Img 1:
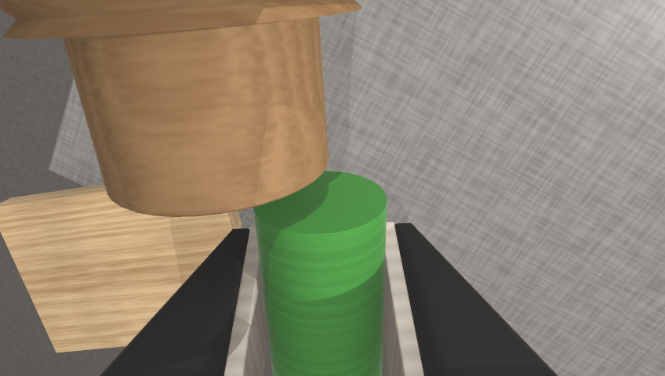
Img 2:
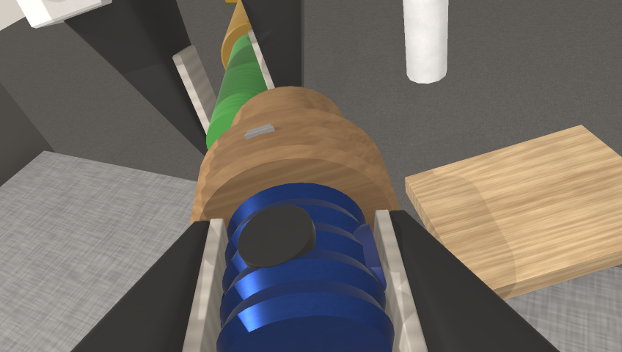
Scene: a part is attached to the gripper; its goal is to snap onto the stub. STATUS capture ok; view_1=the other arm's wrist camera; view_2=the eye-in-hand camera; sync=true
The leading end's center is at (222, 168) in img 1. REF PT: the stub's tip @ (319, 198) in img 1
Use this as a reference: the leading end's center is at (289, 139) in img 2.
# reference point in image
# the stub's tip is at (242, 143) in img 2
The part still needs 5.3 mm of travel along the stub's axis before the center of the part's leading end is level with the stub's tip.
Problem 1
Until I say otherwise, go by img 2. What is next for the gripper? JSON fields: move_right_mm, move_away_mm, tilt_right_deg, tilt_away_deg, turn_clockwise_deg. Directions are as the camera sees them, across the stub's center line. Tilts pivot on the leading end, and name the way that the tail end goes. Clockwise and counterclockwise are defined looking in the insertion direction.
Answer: {"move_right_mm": -11.5, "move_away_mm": 5.9, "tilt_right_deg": -3, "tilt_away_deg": -2, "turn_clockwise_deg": 0}
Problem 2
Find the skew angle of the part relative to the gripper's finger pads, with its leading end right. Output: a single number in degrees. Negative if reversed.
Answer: -2.5
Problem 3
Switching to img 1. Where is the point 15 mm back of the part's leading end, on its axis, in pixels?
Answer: (203, 53)
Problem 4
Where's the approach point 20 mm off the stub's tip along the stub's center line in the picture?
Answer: (313, 52)
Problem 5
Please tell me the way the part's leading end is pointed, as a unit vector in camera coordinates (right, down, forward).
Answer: [0.06, 0.91, 0.40]
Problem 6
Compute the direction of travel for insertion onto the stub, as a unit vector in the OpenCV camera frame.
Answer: [0.03, 0.90, 0.44]
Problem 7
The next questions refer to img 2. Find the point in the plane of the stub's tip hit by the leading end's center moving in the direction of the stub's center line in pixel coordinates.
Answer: (289, 128)
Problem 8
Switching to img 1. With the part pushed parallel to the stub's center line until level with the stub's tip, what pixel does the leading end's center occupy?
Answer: (227, 203)
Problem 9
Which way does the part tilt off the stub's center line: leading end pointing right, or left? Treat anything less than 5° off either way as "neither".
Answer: neither
